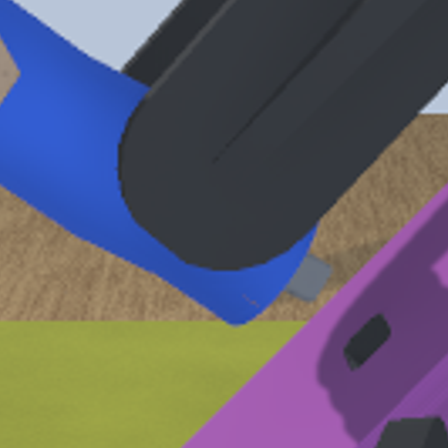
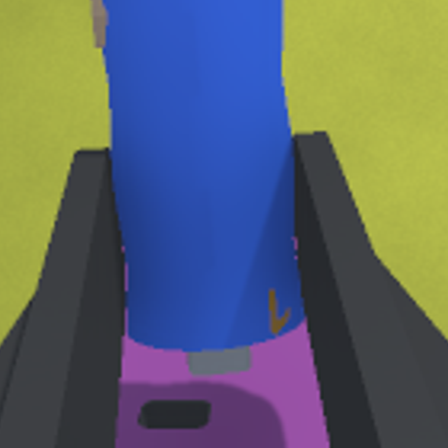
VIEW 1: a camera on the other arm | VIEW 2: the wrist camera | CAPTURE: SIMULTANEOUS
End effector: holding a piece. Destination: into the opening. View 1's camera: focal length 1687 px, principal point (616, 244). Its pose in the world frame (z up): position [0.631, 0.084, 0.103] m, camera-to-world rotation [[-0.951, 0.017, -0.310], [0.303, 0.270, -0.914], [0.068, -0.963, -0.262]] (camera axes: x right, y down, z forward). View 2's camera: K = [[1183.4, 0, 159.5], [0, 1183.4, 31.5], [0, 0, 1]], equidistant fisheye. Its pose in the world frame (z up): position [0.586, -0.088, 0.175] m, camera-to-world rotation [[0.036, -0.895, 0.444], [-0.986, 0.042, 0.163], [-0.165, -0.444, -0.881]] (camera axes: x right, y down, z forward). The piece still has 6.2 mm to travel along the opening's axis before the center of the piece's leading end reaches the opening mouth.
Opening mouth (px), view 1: (366, 341)
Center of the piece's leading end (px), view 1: (314, 282)
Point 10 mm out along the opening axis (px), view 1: (291, 274)
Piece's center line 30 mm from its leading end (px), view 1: (39, 116)
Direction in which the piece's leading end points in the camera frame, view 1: [0.75, 0.51, 0.43]
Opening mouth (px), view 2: (174, 413)
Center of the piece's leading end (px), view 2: (219, 366)
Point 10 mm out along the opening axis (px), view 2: (166, 335)
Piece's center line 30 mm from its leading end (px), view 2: (195, 80)
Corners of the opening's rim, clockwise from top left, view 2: (145, 400), (211, 400), (206, 428), (137, 427)
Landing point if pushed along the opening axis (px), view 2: (223, 415)
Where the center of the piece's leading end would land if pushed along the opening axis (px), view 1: (359, 322)
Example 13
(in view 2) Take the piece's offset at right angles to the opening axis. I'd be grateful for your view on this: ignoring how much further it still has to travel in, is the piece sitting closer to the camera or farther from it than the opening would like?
closer
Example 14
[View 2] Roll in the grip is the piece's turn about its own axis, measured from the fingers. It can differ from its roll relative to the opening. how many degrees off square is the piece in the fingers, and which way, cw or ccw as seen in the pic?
5° ccw
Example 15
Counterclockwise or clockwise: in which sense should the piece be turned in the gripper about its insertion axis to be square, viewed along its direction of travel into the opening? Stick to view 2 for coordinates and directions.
Clockwise
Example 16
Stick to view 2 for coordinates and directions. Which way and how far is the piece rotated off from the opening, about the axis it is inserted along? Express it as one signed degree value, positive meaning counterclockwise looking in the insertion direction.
+13°
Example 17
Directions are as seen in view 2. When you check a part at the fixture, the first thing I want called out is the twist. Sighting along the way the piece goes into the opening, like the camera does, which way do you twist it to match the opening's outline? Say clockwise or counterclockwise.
clockwise
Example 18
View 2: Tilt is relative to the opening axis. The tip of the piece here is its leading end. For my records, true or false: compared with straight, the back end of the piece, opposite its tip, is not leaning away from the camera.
False
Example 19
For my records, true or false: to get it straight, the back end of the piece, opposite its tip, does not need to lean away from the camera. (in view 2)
True
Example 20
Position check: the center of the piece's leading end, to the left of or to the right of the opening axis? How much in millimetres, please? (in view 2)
Right, 5.1 mm
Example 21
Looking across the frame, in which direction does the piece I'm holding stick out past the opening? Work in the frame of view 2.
To the right.
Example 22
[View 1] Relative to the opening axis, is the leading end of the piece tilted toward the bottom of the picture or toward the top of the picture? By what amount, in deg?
Up, 10°
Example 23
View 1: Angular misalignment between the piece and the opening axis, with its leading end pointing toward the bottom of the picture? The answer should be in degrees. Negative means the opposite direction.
-10
